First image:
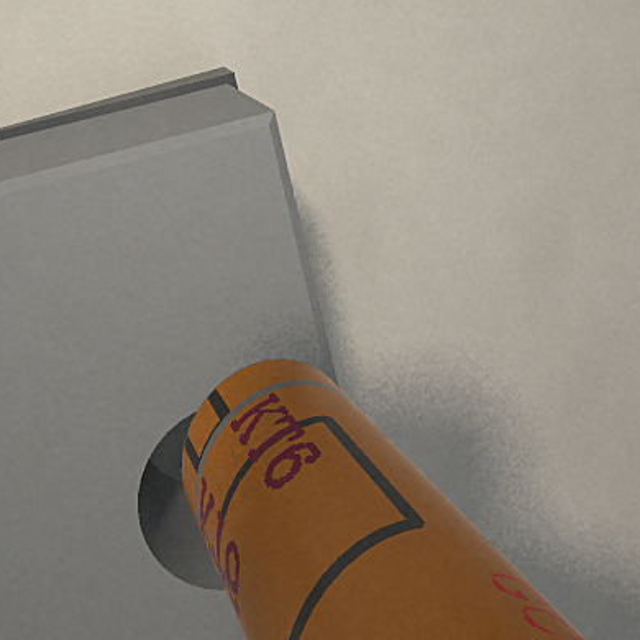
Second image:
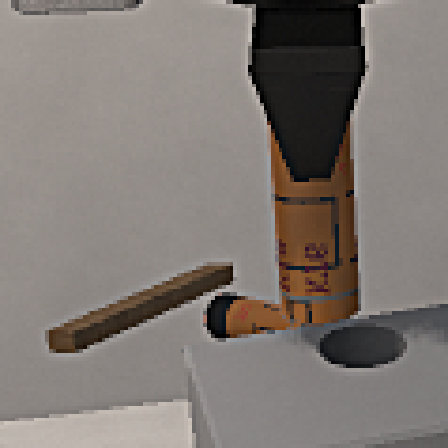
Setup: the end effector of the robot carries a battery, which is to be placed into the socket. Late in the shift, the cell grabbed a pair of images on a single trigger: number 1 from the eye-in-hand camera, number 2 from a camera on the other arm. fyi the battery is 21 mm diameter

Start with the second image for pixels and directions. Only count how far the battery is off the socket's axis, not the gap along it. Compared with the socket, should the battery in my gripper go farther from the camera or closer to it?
It should go closer to the camera.
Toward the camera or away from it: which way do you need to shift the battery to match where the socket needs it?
Toward
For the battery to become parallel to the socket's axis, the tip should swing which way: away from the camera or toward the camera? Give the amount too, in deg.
away, 9 deg
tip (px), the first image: [269, 450]
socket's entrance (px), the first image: [231, 495]
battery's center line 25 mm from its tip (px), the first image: [369, 599]
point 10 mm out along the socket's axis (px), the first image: [243, 548]
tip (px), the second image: [320, 311]
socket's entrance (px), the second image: [362, 345]
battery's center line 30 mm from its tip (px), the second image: [313, 199]
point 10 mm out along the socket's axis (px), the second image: [360, 312]
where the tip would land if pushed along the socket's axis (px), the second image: [322, 342]
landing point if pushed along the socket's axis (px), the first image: [255, 410]
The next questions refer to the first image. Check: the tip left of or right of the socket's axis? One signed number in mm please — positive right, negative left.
5.9
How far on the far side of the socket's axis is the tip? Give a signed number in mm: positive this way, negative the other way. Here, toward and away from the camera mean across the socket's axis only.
-9.1
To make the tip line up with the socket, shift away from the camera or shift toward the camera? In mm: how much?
away, 9.1 mm
